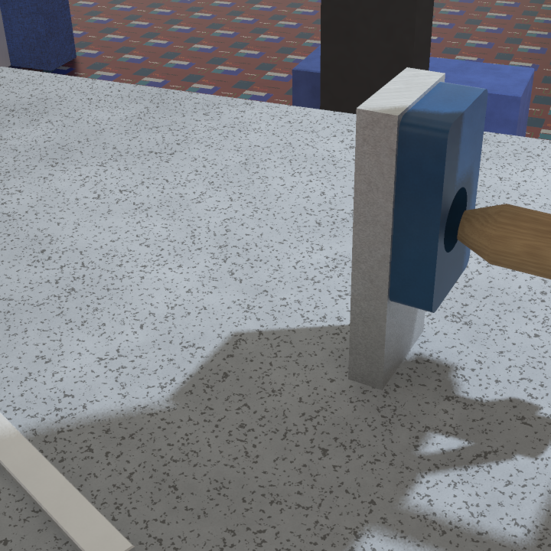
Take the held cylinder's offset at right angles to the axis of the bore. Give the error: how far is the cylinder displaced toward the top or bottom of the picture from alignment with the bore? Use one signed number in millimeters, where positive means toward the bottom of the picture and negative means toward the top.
+2 mm
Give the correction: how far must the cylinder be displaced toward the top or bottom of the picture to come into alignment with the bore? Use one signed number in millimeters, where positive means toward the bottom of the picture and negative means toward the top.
-2 mm
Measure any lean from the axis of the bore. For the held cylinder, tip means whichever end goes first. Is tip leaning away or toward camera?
toward
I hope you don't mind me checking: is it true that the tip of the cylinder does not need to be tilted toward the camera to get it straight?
Yes
